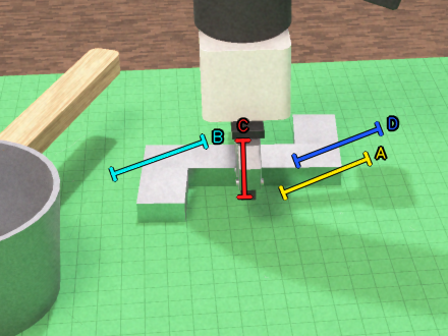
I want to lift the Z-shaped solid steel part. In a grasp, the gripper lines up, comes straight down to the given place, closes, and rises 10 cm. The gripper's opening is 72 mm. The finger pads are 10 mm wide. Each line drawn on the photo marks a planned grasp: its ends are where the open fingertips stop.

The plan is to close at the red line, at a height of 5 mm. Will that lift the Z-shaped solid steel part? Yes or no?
Yes
